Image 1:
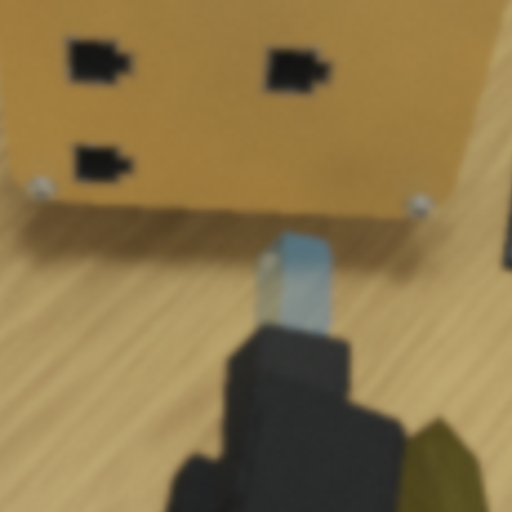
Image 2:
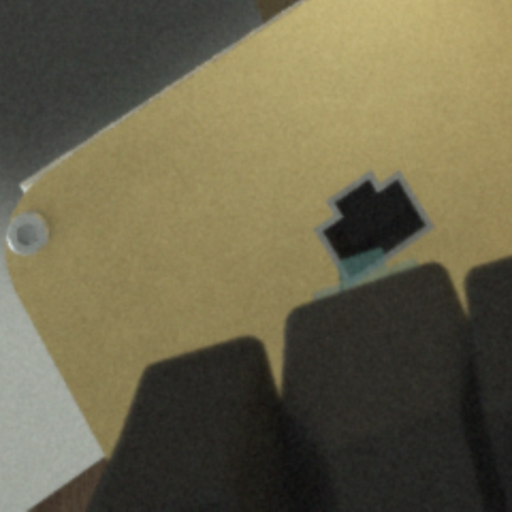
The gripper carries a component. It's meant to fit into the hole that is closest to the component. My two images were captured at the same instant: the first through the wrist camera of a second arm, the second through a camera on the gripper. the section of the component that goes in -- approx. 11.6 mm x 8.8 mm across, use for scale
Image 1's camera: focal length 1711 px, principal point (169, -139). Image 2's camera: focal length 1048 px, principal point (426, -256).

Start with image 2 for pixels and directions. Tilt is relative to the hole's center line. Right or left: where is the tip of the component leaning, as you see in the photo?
left
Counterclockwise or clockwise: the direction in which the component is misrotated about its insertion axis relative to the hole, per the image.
clockwise
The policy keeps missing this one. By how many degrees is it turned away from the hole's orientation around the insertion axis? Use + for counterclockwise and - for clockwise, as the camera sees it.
-17°
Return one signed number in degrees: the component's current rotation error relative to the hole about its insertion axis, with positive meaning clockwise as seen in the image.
17
